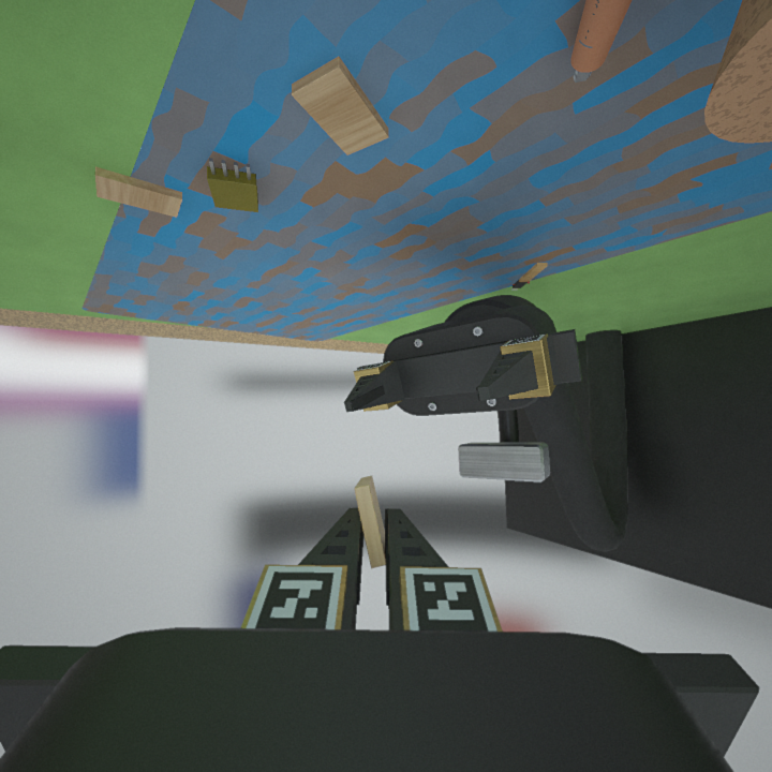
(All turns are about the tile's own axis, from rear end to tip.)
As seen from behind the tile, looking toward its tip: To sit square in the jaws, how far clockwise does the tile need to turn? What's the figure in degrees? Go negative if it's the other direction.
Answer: 14

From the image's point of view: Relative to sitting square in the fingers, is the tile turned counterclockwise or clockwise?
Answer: Counterclockwise

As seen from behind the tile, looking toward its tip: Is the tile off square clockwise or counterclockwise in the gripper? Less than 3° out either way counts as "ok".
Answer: Counterclockwise
